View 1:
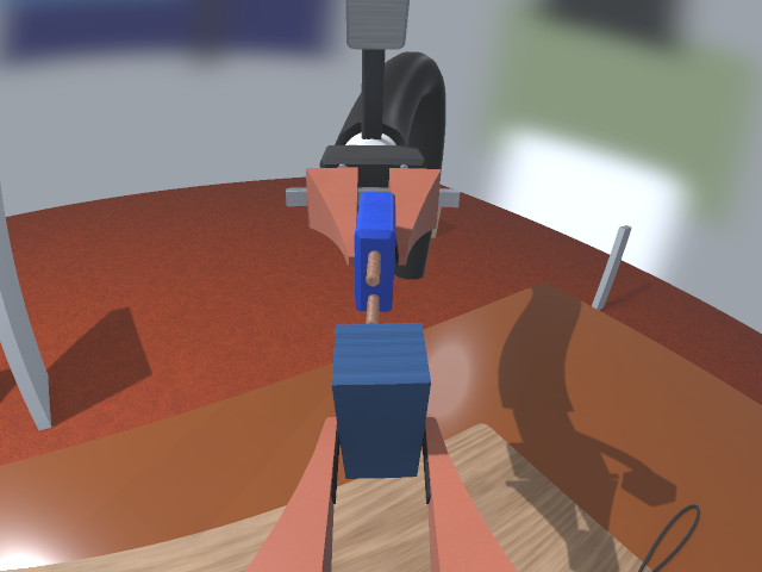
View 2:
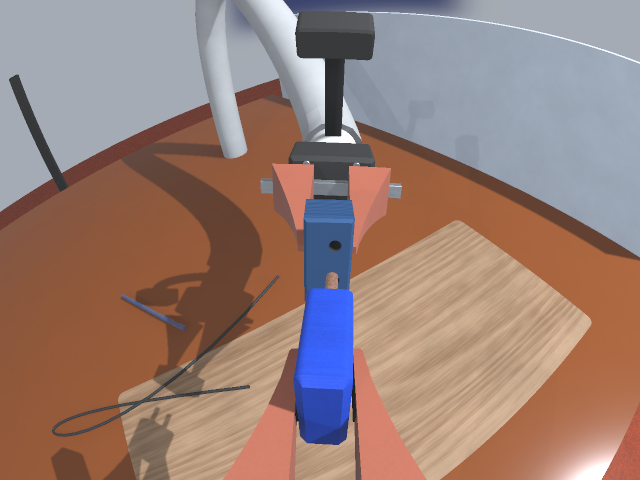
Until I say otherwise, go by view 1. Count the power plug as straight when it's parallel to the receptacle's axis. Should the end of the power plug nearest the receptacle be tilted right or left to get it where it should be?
right
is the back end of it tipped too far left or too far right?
right
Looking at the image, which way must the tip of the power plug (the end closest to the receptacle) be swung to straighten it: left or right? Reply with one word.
right
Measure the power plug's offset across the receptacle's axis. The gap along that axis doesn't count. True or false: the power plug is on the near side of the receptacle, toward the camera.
True
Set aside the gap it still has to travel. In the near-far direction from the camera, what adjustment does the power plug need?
Move it farther from the camera.
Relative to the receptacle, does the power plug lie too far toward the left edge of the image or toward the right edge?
It lies too far toward the right edge.
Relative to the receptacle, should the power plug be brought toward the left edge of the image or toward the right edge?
It should be brought toward the left edge.
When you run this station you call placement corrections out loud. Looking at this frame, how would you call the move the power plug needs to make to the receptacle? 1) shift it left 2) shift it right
1
